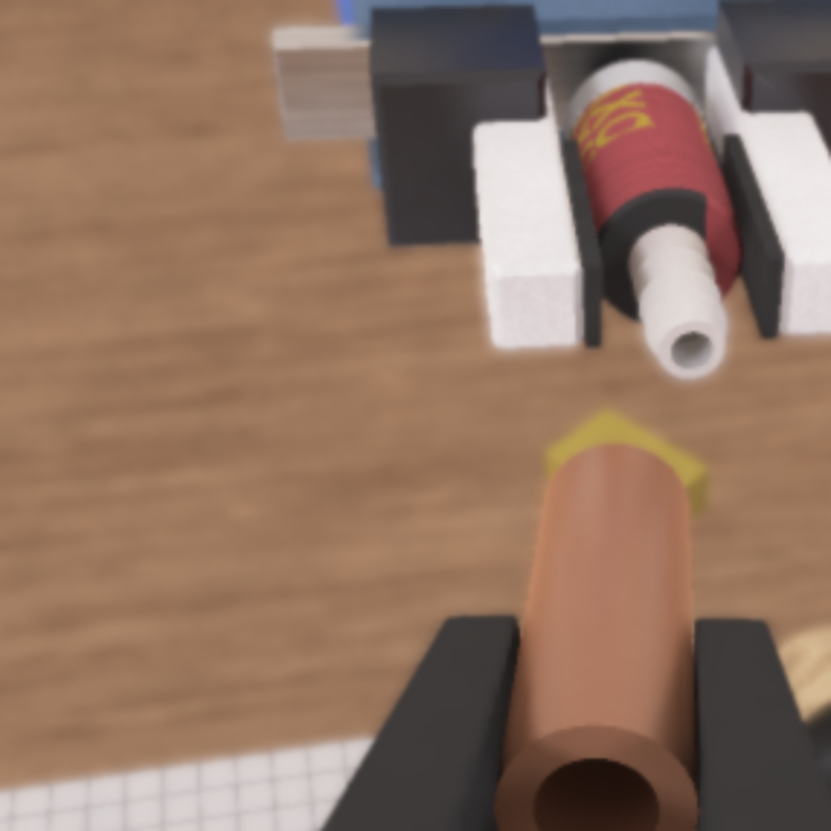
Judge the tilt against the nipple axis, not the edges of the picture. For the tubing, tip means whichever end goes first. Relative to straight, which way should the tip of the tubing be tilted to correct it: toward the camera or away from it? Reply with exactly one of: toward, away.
toward
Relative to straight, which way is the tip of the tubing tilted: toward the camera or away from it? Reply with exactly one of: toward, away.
away
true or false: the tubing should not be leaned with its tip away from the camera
true
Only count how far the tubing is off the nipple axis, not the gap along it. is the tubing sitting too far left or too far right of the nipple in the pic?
too far left
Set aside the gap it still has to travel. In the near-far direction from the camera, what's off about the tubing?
It's too far from the camera.
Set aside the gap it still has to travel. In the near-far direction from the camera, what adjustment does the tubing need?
Move it nearer the camera.
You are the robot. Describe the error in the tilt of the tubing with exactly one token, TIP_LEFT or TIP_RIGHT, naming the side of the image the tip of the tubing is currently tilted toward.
TIP_RIGHT
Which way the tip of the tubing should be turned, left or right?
It should be turned to the left.
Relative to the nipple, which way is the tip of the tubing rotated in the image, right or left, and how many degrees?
Right, 5 degrees
